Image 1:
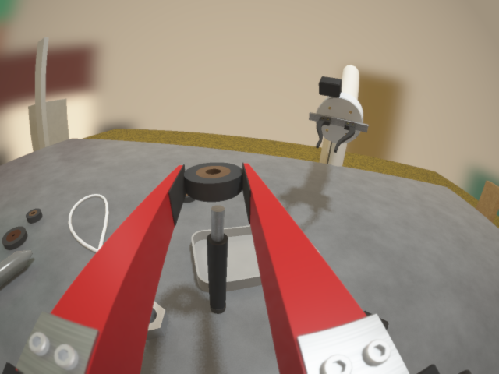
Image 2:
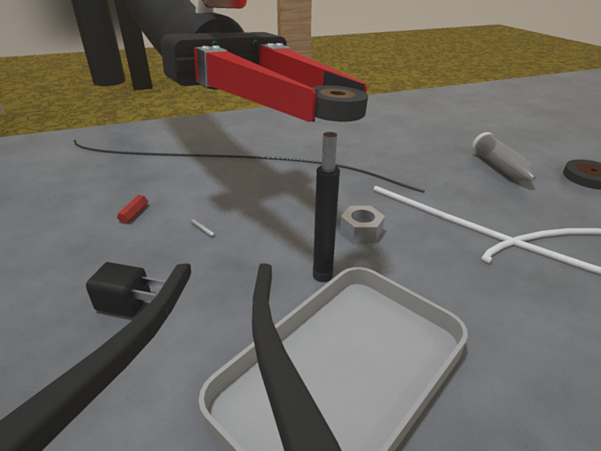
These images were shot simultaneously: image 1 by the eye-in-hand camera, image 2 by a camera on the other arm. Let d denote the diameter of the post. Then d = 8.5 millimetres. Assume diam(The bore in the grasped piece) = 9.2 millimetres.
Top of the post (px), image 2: (330, 134)
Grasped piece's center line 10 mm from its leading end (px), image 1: (213, 173)
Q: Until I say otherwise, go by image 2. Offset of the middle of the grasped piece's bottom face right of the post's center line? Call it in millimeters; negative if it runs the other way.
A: 2.5
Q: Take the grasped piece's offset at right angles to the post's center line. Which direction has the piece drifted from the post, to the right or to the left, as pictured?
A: It has drifted to the right.
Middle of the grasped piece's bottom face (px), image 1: (214, 188)
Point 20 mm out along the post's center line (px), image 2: (331, 101)
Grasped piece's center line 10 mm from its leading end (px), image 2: (337, 95)
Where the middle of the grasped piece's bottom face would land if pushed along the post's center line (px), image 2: (334, 133)
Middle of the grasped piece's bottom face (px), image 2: (335, 112)
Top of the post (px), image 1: (217, 208)
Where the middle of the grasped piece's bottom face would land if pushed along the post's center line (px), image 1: (213, 207)
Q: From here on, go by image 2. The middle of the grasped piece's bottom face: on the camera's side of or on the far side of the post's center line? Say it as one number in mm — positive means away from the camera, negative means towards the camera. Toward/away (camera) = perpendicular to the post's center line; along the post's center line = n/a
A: 1.0
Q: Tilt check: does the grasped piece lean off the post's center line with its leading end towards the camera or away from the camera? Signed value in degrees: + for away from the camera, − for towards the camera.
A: -3.0
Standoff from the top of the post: 13.1 mm
